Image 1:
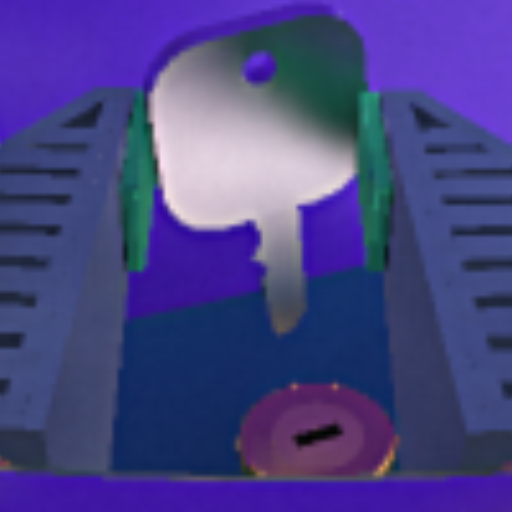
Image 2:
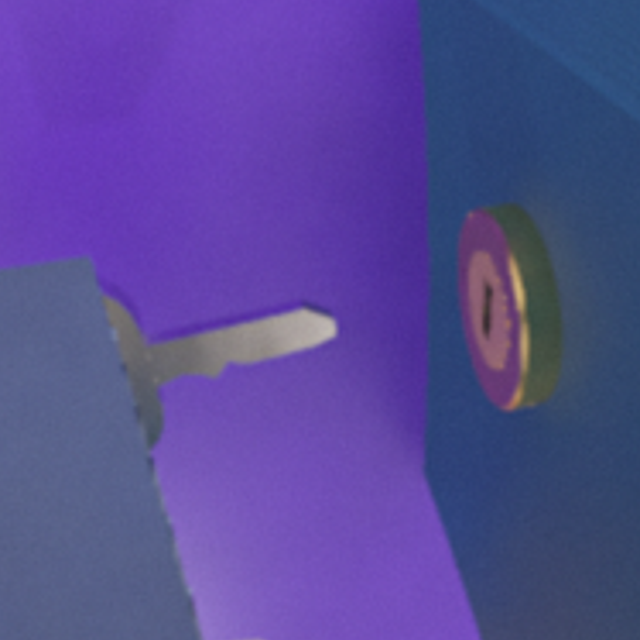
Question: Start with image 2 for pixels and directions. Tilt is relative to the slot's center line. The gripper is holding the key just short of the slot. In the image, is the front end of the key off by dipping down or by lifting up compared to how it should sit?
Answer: up
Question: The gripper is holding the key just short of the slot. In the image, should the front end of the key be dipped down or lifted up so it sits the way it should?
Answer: down
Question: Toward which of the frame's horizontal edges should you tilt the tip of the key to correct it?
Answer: Toward the bottom edge
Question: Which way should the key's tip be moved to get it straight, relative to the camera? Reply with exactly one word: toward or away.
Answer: away
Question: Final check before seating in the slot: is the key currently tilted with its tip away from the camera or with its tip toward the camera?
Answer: It is tilted with its tip 3.4° toward the camera.
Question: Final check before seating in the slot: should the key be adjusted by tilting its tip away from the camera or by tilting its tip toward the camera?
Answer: It should be adjusted by tilting its tip 3.4° away from the camera.
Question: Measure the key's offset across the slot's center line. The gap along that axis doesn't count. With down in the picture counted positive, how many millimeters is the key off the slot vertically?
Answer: -1.7 mm
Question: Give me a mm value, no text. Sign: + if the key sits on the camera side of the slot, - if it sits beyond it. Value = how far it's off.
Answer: -7.3
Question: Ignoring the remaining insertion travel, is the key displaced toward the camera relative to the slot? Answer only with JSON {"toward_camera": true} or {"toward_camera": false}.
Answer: {"toward_camera": false}
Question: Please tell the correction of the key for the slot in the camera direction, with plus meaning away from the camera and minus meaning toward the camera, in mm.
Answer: -7.3 mm
